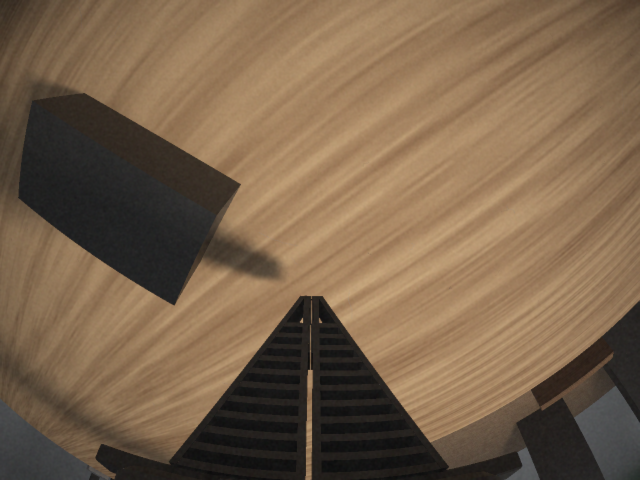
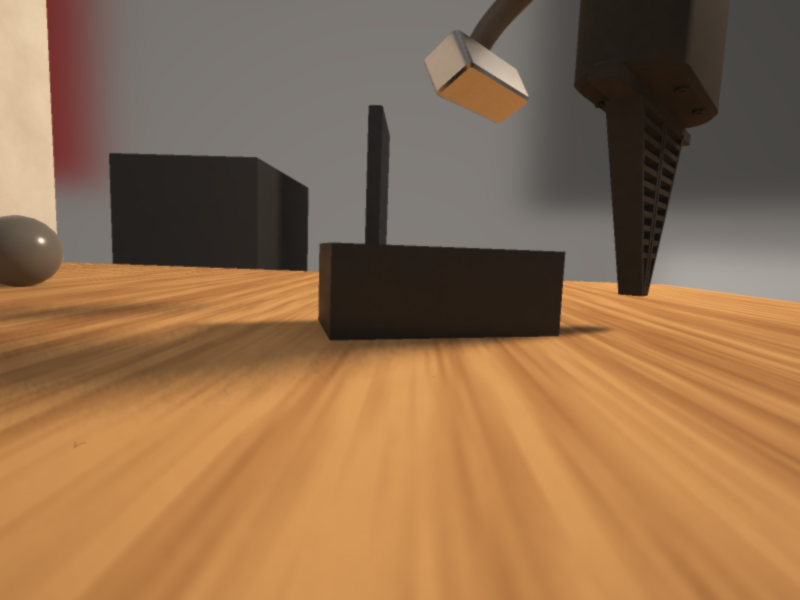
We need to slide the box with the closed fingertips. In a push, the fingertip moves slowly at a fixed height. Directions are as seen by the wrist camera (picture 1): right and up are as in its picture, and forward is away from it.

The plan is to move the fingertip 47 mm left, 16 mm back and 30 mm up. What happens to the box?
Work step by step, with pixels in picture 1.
The push goes from (311, 305) to (193, 236).
In picture 1, it goes mostly left.
The center of mass is at (116, 188).
The push's line passes through the center of mass.
Pushing left, through the center of mass, slides it with almost no turn.
Answer: It slides along with almost no turn.

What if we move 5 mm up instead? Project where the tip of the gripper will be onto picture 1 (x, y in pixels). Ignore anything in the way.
(311, 294)
